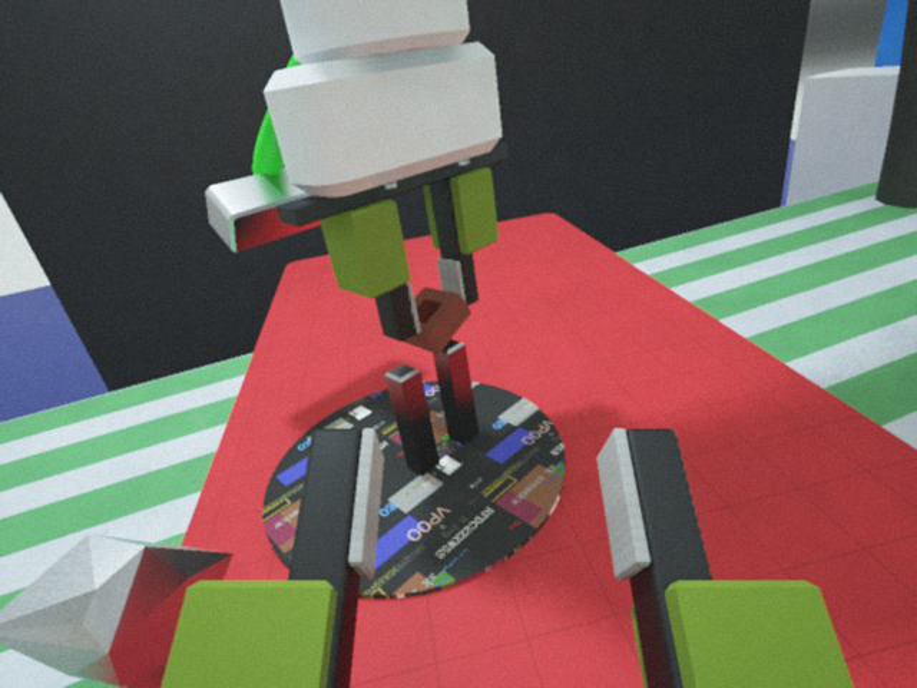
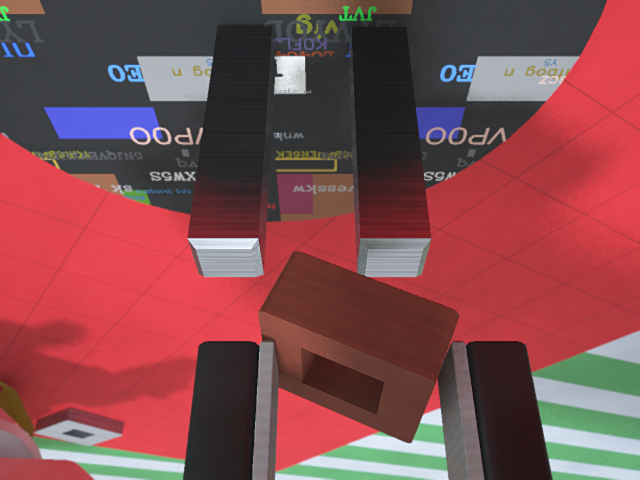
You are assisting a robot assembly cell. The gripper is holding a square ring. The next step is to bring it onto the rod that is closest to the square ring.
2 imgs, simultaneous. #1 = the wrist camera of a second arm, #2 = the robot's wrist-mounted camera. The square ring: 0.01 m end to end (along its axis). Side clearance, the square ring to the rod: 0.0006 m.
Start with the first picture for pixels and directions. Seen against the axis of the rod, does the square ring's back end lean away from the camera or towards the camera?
towards

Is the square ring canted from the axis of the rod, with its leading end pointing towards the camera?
no

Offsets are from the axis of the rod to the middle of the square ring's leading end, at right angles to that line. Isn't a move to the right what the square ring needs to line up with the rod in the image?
Yes

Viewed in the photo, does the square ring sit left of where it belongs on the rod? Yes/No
Yes

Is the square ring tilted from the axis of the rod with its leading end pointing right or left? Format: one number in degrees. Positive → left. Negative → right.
-20

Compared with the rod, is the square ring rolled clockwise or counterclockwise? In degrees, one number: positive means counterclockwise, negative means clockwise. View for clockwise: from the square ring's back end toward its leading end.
0

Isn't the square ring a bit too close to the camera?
Yes
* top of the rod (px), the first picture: (447, 343)
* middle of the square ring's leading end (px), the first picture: (437, 327)
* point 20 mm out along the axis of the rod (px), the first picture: (440, 302)
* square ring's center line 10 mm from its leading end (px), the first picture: (425, 311)
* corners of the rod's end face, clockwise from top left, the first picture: (434, 345), (448, 337), (461, 342), (447, 350)
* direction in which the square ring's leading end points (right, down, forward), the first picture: [0.44, 0.64, 0.63]
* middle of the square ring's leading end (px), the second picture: (368, 321)
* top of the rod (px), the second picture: (392, 263)
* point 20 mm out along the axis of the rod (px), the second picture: (402, 387)
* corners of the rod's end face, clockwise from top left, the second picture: (368, 249), (423, 249), (416, 276), (364, 276)
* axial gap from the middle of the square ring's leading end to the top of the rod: 9.9 mm
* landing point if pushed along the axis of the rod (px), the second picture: (365, 263)
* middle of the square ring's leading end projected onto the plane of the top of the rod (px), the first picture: (440, 348)
